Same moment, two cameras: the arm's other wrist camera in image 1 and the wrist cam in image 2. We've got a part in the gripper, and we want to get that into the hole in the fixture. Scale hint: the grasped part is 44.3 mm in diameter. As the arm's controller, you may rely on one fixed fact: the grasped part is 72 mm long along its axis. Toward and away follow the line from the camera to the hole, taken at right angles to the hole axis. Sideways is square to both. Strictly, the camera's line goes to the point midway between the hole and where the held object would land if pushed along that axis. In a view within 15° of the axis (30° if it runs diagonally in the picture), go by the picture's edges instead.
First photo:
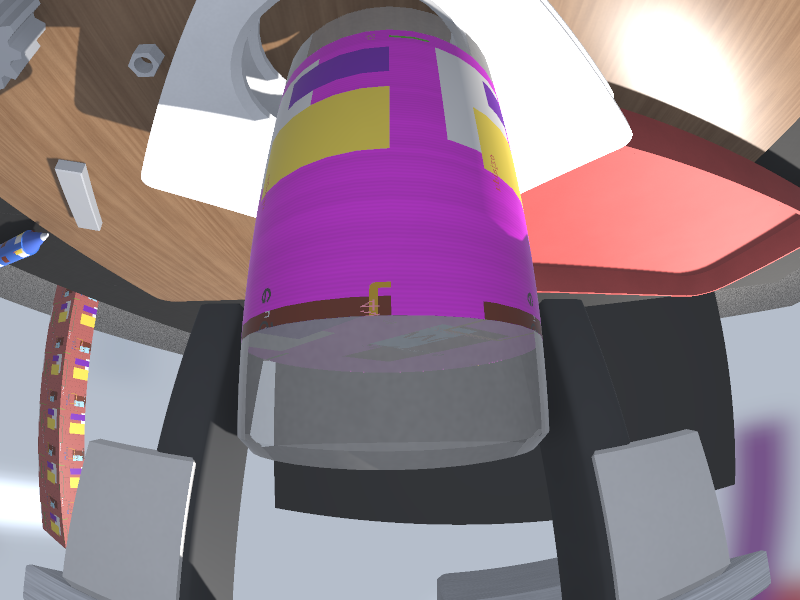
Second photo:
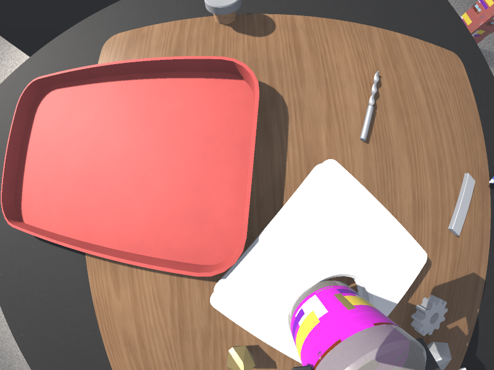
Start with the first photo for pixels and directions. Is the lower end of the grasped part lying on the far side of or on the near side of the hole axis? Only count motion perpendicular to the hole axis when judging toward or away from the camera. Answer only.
far side

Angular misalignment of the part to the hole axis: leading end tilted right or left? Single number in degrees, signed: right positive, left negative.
0
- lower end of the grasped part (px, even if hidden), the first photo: (389, 87)
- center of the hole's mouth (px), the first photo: (349, 82)
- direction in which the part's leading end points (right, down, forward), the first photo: [-0.02, -0.95, 0.31]
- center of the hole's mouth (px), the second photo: (336, 313)
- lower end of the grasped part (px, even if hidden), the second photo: (323, 312)
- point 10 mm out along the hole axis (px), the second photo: (342, 320)
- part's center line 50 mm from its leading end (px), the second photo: (356, 359)
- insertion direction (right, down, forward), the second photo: [0.00, 0.07, 1.00]
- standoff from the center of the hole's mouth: 0.1 mm
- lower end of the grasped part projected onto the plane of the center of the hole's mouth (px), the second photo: (323, 312)
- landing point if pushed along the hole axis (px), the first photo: (389, 87)

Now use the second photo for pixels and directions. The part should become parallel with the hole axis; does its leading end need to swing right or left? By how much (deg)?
0°
